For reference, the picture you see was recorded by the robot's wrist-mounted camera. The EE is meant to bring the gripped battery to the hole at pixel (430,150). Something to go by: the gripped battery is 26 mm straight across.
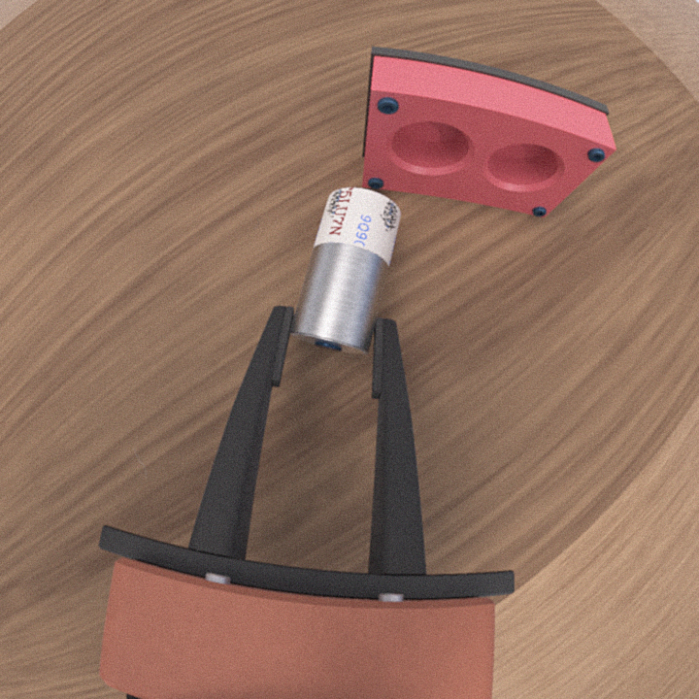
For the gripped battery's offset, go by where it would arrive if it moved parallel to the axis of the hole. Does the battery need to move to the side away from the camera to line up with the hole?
No
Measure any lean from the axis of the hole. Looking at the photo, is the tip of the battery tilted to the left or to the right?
To the right.
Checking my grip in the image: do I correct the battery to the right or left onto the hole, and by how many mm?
Right, 22.0 mm
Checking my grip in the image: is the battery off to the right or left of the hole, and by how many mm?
Left, 22.0 mm
